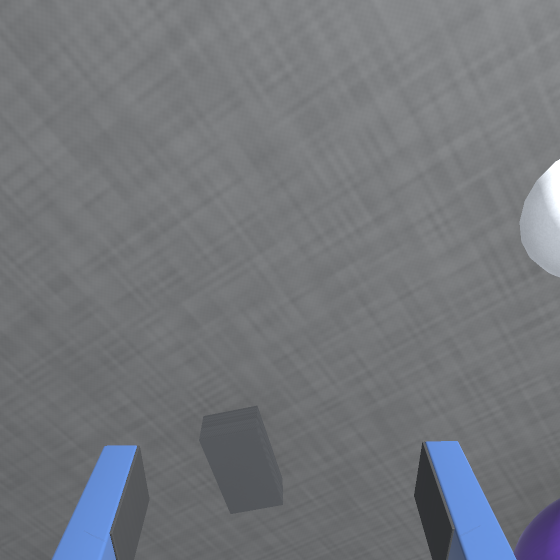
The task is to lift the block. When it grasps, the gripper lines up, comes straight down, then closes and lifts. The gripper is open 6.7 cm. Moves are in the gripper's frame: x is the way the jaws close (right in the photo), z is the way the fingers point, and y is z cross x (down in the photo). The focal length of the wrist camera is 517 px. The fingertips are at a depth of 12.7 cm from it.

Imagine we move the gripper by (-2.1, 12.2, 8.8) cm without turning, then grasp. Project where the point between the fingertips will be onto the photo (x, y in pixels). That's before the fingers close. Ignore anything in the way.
(239, 508)

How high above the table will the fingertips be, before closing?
0.7 cm

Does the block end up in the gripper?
No
